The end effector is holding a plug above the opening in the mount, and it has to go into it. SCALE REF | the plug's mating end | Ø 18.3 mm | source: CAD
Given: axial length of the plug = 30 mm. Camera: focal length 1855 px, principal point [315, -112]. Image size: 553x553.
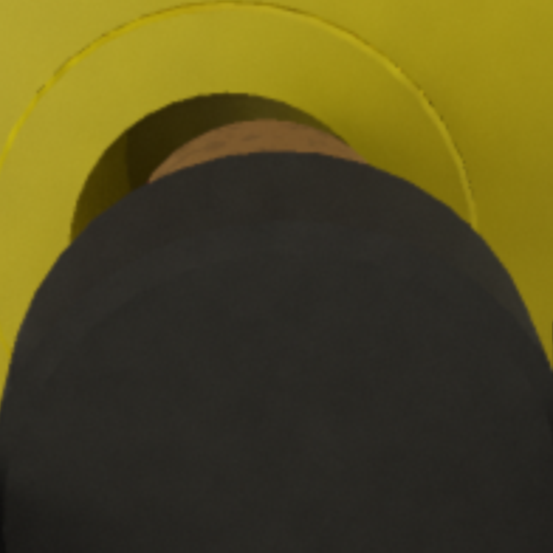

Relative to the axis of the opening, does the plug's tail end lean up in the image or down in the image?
down

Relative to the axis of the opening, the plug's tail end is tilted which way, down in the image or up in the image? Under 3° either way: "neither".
down

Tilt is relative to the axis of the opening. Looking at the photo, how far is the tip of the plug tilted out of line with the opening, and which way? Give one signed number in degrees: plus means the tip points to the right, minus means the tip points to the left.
-4°

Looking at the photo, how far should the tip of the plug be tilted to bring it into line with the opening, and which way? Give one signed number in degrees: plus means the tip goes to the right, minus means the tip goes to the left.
4°

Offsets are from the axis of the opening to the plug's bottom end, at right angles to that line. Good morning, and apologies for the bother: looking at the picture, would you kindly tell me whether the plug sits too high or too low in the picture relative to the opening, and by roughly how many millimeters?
Too high, by 0.7 mm

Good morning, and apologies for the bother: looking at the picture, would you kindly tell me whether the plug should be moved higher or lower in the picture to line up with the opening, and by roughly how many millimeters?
Lower, by 0.7 mm
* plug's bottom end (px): [264, 253]
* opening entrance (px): [229, 252]
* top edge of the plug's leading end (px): [264, 120]
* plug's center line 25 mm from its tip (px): [281, 463]
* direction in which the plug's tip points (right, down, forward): [-0.06, -0.18, 0.98]
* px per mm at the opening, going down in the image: 16.6
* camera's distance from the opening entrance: 11.2 cm

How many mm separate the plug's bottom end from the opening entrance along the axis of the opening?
Hard to tell when looking along the axis: roughly 0 to 8 mm. A look from the side would settle it.
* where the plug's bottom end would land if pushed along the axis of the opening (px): [266, 240]
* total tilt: 8°
